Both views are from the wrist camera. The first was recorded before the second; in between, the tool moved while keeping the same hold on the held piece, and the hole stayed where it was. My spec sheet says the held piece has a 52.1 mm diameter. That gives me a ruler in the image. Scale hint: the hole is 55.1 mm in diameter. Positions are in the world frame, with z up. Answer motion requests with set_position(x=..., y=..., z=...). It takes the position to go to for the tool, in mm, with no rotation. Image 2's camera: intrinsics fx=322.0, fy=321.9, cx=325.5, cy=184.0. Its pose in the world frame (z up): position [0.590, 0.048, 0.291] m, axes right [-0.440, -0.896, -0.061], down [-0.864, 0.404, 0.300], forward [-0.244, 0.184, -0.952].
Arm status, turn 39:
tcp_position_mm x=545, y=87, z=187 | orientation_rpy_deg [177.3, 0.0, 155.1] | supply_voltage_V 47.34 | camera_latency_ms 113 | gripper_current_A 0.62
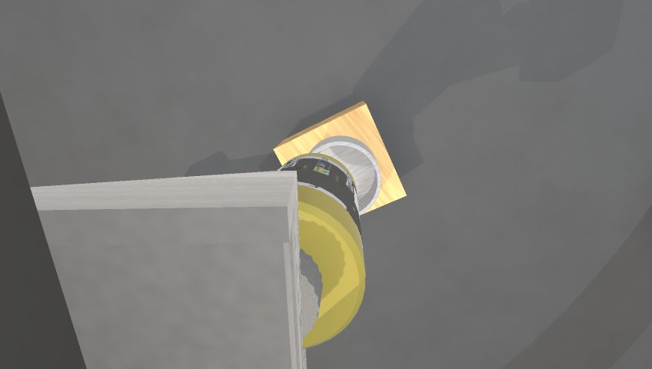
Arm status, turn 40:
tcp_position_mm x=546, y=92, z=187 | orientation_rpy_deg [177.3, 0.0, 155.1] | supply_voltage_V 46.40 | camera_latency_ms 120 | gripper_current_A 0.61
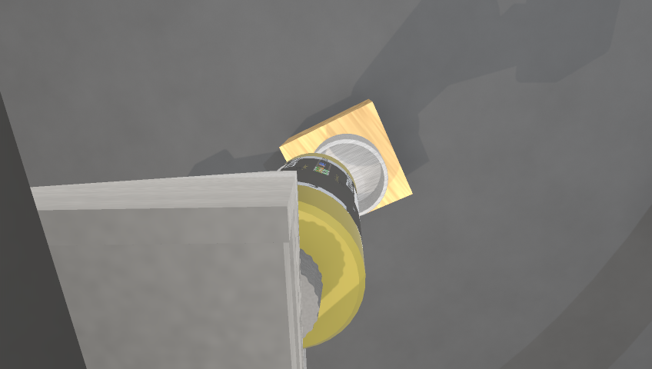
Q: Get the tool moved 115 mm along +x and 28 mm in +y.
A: set_position(x=661, y=120, z=187)
